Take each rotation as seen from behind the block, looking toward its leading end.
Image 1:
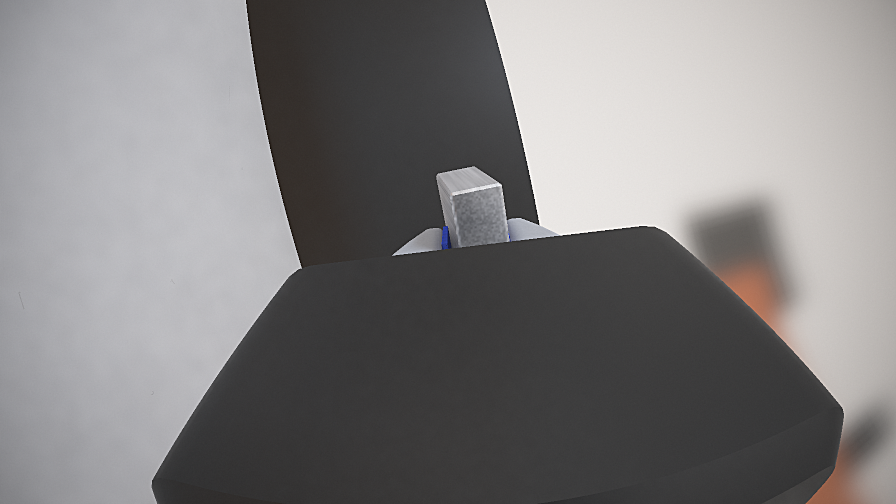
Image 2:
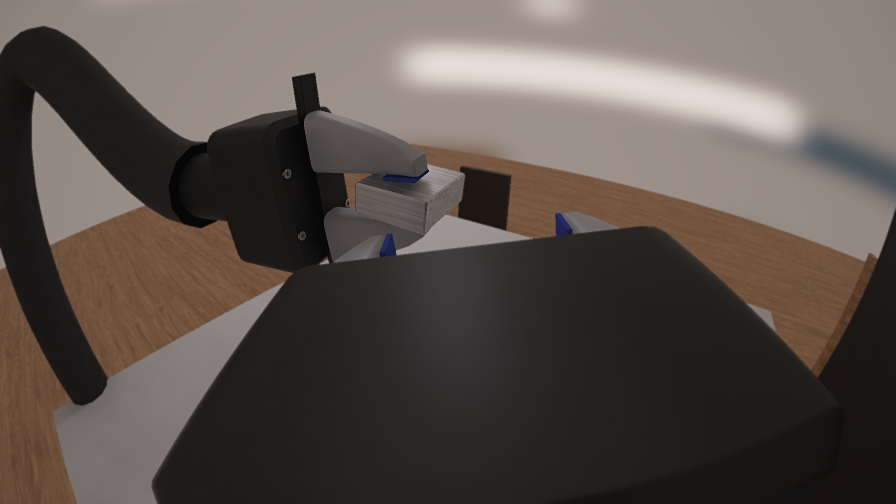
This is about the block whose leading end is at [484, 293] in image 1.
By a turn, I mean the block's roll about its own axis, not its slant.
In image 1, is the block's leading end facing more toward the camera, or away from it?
Away
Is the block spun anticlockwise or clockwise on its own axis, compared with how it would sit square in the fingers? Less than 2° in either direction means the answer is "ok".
Anticlockwise
